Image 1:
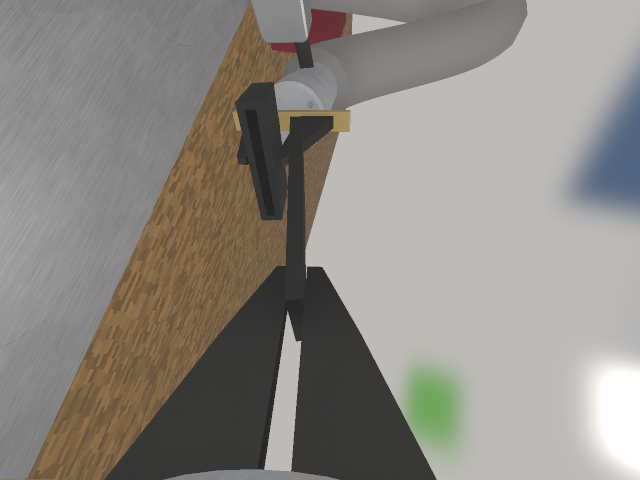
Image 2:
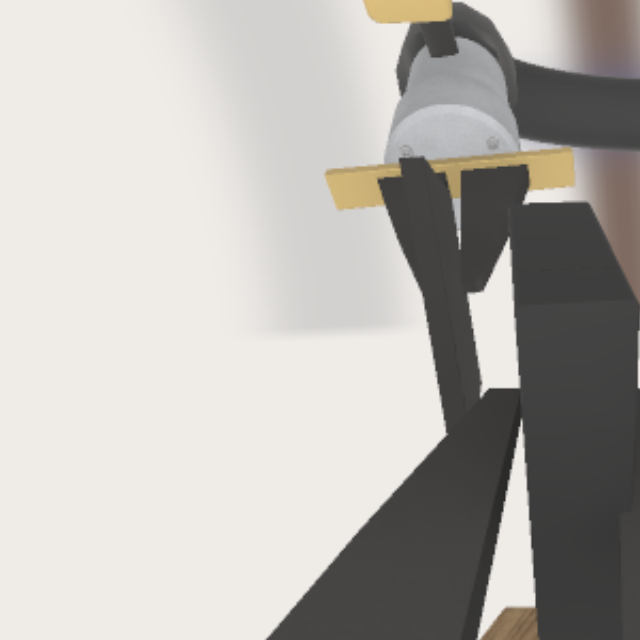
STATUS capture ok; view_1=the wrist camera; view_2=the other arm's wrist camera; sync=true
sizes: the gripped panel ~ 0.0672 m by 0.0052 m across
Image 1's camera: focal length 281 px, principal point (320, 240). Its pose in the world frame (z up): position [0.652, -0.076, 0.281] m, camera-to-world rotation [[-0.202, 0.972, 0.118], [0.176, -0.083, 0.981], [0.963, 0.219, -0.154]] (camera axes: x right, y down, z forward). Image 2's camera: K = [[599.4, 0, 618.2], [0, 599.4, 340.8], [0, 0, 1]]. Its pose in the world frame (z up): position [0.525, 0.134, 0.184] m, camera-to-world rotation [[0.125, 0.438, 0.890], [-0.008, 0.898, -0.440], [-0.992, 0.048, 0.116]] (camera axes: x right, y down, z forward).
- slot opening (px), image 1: (262, 169)
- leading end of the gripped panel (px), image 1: (299, 172)
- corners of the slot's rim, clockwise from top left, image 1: (244, 110), (255, 109), (275, 215), (266, 215)
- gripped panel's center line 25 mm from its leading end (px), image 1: (298, 212)
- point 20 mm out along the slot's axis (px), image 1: (256, 186)
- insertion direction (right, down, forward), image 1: [0.01, -0.65, 0.76]
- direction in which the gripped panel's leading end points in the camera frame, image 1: [-0.03, -0.87, 0.49]
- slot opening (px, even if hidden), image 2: (556, 385)
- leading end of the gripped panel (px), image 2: (437, 309)
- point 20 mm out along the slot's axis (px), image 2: (549, 339)
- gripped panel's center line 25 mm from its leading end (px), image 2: (446, 302)
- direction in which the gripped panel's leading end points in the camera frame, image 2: [0.19, 0.13, -0.97]
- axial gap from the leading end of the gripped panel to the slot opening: 22 mm
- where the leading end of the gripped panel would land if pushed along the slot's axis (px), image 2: (427, 359)
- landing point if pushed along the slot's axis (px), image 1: (301, 154)
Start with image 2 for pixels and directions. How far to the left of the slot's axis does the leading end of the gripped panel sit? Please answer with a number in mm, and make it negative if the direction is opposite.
25
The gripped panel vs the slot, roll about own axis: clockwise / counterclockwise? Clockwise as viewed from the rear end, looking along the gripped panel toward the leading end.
clockwise
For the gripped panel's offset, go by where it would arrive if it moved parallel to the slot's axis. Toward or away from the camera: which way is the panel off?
Toward the camera
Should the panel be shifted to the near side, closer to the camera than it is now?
No
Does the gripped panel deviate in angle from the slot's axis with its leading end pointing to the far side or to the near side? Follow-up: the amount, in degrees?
21° to the near side
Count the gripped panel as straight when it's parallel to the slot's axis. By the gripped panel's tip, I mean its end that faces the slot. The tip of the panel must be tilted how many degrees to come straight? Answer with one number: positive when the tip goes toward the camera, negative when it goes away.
-21°
